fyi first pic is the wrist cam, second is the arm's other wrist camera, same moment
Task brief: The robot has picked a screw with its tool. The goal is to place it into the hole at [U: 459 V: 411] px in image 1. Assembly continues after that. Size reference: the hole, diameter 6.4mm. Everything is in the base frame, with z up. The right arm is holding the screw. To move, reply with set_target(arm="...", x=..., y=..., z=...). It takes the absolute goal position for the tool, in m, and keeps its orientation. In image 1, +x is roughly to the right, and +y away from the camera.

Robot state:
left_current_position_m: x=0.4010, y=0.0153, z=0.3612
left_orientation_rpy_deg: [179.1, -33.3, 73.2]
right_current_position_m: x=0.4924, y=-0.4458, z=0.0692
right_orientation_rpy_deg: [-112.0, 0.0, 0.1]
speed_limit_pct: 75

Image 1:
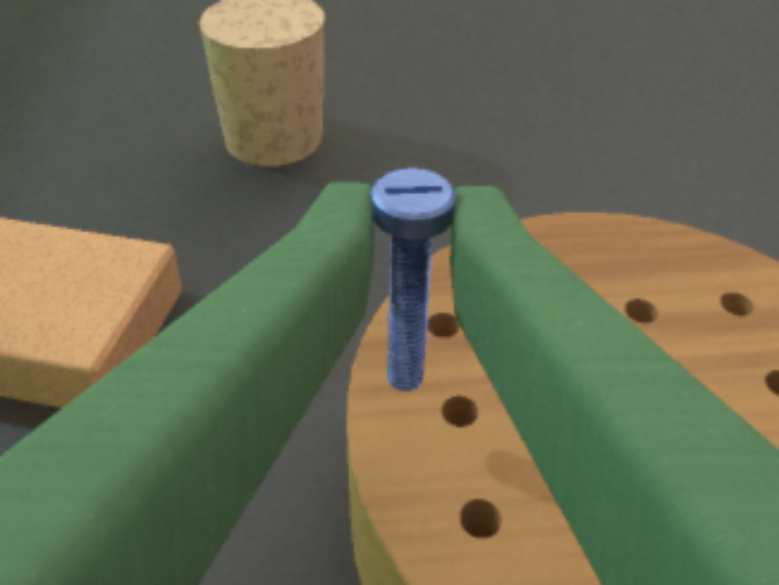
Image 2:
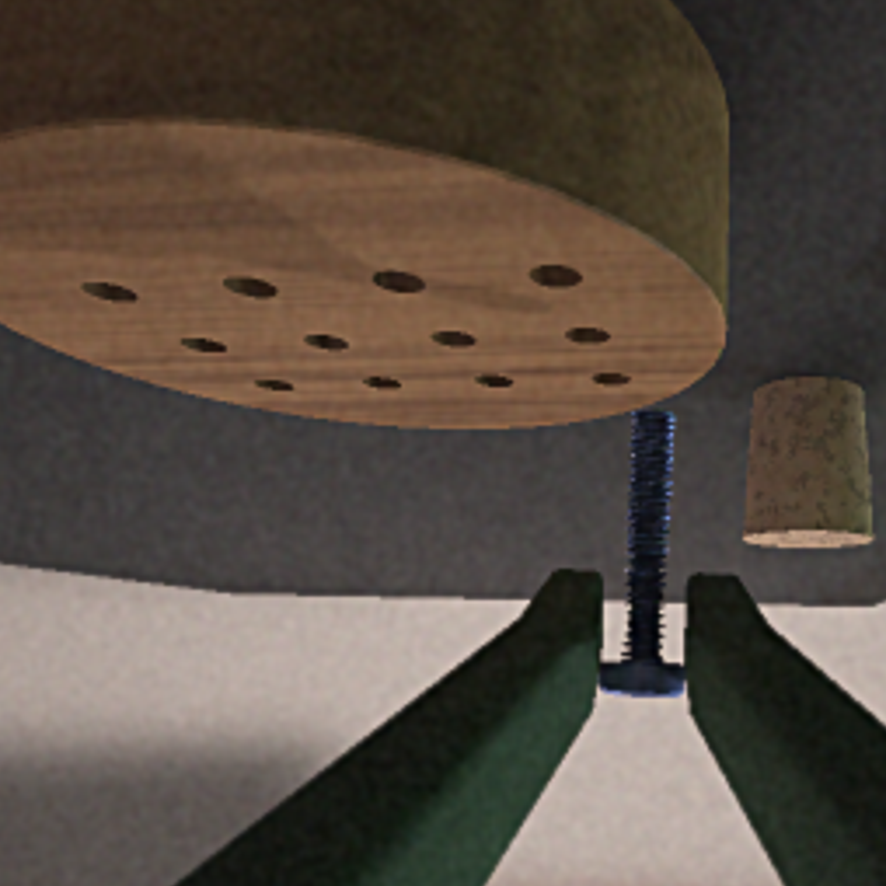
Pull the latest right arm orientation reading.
[-112.0, 0.0, 0.1]
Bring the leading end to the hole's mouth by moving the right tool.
set_target(arm="right", x=0.5018, y=-0.4432, z=0.0576)
